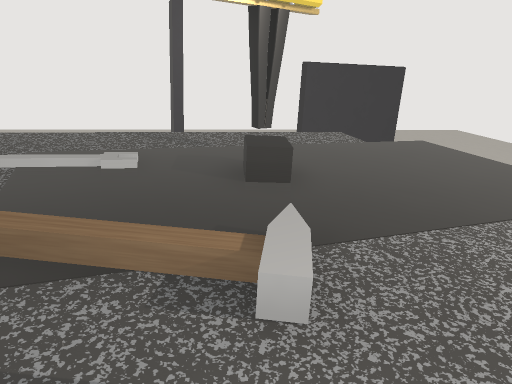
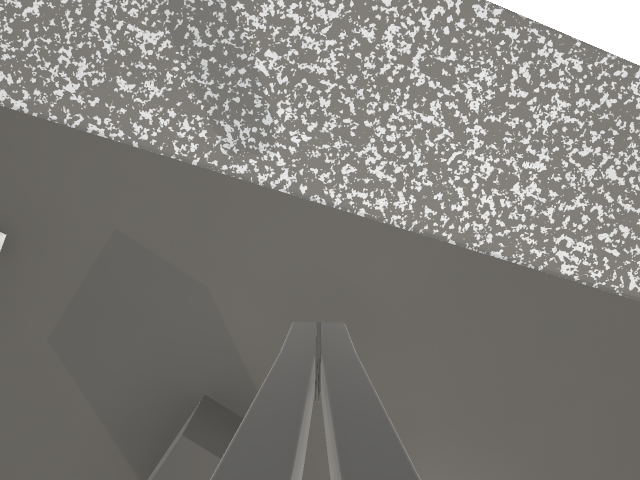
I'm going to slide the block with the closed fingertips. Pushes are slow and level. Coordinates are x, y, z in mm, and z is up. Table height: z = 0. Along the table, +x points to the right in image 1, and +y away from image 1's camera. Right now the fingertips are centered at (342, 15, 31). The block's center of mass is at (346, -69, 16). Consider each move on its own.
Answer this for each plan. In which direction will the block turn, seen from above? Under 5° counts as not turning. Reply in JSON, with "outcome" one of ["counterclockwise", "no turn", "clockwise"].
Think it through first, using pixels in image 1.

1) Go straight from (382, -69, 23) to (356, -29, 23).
Center of mass: (266, 157)
Path: (304, 152) to (274, 142)
Looking along the push, its line passes 30 mm right of the center of mass.
Pushing on the right turns it counterclockwise.
Answer: {"outcome": "counterclockwise"}

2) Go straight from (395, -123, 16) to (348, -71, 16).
Center of mass: (266, 157)
Path: (326, 177) to (268, 159)
The line of the push goes through the center of mass.
That leaves almost no lever to turn it.
Answer: {"outcome": "no turn"}

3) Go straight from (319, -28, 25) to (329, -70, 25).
Center of mass: (266, 157)
Path: (240, 138) to (248, 147)
Looking along the push, its line passes 17 mm right of the center of mass.
Pushing on the right turns it counterclockwise.
Answer: {"outcome": "counterclockwise"}

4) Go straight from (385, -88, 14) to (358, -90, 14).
Center of mass: (266, 157)
Path: (309, 167) to (280, 166)
Looking along the push, its line passes 22 mm left of the center of mass.
Pushing on the left turns it clockwise.
Answer: {"outcome": "clockwise"}

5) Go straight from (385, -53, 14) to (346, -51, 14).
Center of mass: (266, 157)
Path: (304, 158) to (265, 156)
Looking along the push, its line passes 17 mm right of the center of mass.
Pushing on the right turns it counterclockwise.
Answer: {"outcome": "counterclockwise"}

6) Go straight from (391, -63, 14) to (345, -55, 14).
Center of mass: (266, 157)
Path: (311, 161) to (264, 157)
Looking along the push, its line passes 13 mm right of the center of mass.
Pushing on the right turns it counterclockwise.
Answer: {"outcome": "counterclockwise"}

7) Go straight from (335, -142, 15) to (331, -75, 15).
Center of mass: (266, 157)
Path: (254, 181) to (250, 160)
Looking along the push, its line passes 16 mm left of the center of mass.
Pushing on the left turns it clockwise.
Answer: {"outcome": "clockwise"}

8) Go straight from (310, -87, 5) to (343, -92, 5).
Center of mass: (266, 157)
Path: (227, 172) to (262, 176)
Looking along the push, its line passes 23 mm right of the center of mass.
Pushing on the right turns it counterclockwise.
Answer: {"outcome": "counterclockwise"}
